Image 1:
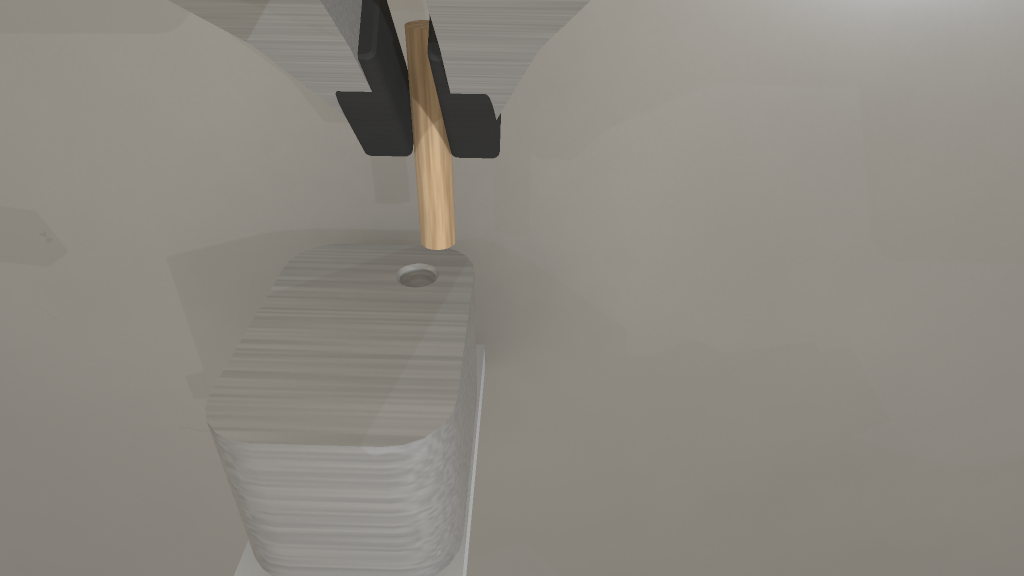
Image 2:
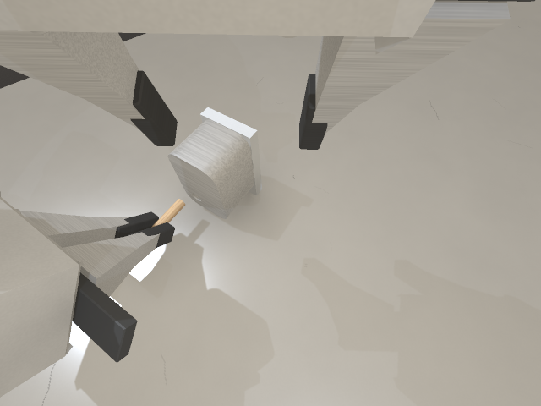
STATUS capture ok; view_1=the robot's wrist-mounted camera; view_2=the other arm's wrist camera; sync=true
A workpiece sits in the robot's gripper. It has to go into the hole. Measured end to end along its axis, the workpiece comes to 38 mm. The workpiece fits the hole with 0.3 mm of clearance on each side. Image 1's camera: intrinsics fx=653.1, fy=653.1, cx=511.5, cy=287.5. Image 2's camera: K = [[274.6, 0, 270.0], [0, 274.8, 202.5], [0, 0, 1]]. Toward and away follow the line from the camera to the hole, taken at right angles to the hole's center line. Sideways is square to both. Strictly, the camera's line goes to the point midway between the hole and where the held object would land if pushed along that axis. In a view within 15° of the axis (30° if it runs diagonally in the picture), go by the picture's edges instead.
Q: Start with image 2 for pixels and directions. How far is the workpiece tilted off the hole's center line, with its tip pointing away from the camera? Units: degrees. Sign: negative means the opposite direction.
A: 0.0

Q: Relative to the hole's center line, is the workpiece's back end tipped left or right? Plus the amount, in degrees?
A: 0.0°
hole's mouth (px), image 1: (417, 275)
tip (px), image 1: (438, 241)
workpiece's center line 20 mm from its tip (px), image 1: (432, 138)
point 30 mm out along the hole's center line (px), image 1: (405, 128)
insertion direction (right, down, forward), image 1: [-0.01, 0.83, 0.56]
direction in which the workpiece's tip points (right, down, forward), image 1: [-0.01, 0.83, 0.56]
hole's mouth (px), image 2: (196, 197)
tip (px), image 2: (181, 201)
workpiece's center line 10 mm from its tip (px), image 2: (171, 212)
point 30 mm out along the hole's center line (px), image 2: (167, 229)
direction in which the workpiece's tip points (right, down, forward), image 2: [0.55, -0.73, 0.42]
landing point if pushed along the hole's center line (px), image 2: (190, 192)
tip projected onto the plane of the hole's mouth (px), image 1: (440, 281)

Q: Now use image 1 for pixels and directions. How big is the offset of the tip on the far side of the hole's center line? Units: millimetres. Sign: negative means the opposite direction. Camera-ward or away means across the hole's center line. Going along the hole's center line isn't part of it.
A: -3.0

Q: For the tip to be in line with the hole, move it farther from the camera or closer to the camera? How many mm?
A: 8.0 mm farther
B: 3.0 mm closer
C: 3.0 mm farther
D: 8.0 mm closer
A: C
